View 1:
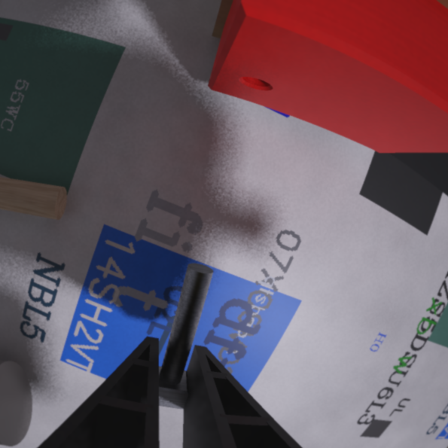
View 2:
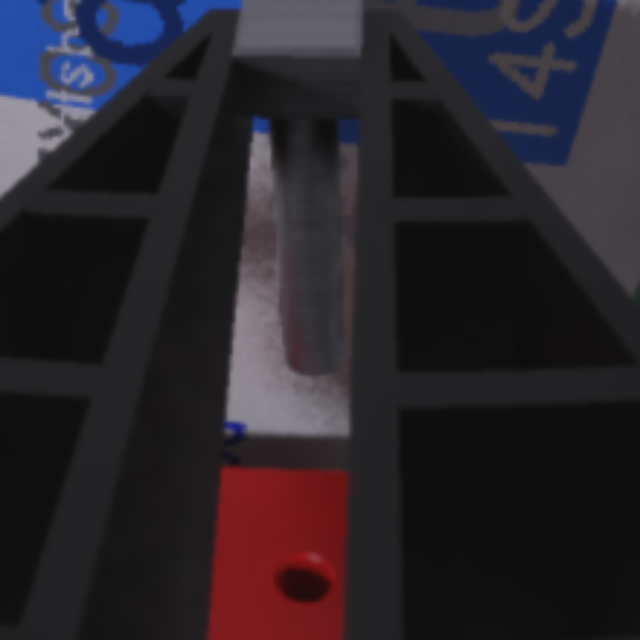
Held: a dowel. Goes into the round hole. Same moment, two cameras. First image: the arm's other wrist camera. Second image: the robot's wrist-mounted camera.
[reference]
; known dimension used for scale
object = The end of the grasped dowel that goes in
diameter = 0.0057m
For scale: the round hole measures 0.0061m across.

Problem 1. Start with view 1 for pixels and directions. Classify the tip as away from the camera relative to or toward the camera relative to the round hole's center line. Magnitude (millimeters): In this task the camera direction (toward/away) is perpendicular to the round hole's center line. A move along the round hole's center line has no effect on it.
Toward, 0.3 mm
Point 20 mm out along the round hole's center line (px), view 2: (305, 483)
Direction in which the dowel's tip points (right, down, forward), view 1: [0.22, -0.95, -0.22]
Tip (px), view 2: (314, 354)
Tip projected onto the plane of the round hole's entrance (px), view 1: (252, 82)
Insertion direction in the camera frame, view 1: [0.26, -0.95, -0.19]
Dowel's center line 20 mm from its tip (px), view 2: (306, 193)
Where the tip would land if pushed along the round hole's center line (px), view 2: (311, 579)
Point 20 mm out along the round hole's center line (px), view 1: (232, 172)
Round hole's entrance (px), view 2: (305, 578)
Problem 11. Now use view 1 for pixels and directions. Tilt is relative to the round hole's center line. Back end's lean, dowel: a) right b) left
a
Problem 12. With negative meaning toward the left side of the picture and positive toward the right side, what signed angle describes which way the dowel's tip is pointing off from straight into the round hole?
-2°
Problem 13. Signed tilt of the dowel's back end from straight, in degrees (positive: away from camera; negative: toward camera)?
+2°
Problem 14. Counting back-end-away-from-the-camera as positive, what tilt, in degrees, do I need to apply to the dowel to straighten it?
-2 degrees
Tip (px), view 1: (200, 268)
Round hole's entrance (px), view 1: (255, 83)
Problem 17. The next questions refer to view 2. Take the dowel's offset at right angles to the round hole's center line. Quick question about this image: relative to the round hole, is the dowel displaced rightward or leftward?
It's displaced rightward.
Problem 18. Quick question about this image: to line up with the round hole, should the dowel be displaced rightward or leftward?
It should be displaced leftward.
